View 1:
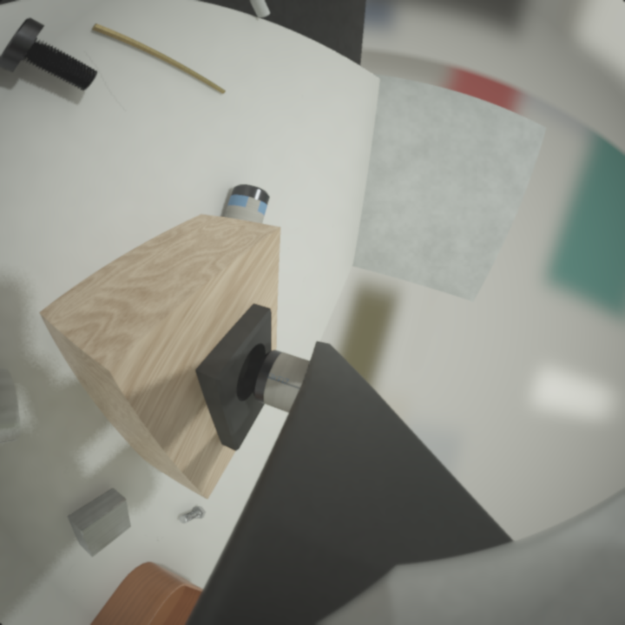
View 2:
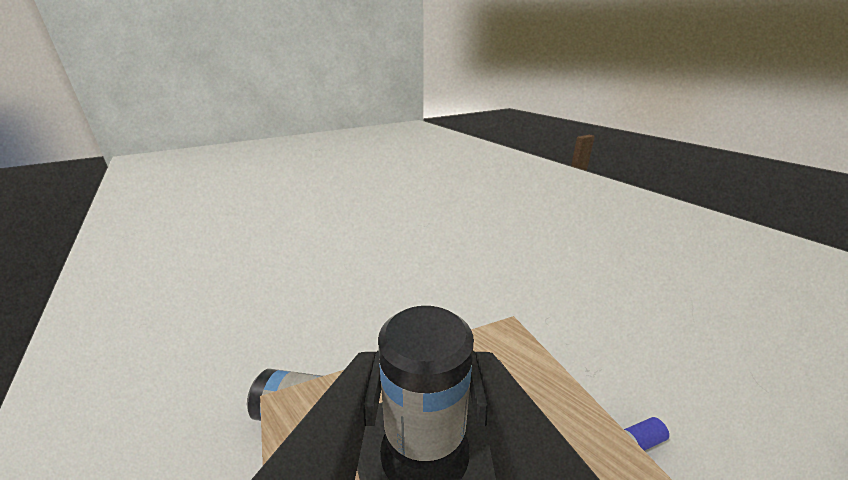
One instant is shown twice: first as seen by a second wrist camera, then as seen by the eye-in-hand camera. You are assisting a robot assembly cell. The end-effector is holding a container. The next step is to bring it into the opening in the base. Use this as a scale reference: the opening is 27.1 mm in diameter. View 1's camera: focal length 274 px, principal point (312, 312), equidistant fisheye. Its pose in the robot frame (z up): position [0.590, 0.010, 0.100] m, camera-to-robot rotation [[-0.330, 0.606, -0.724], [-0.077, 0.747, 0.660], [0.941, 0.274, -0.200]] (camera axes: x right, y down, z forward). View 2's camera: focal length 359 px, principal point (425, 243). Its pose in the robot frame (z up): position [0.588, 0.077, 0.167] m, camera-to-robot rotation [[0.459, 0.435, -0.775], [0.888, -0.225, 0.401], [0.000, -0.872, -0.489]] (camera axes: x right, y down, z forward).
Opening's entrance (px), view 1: (252, 372)
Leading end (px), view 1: (262, 373)
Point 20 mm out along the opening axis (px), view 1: (294, 388)
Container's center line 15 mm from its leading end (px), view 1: (294, 385)
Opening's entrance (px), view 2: (424, 448)
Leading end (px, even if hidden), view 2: (425, 432)
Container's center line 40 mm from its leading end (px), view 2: (425, 332)
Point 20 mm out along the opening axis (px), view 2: (424, 405)
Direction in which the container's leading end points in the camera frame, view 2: [-0.01, 0.88, 0.47]
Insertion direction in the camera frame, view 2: [0.00, 0.87, 0.49]
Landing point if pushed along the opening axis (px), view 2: (425, 441)
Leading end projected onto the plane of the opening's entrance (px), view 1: (254, 370)
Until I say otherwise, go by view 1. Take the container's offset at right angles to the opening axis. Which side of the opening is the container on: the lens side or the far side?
the far side
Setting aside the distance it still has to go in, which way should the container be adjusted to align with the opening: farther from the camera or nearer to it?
Nearer
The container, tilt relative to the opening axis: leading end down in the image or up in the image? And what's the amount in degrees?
0°
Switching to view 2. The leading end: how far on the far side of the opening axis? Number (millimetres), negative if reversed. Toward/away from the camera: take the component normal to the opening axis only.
2.3
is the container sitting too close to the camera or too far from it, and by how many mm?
too far from the camera, 2.3 mm
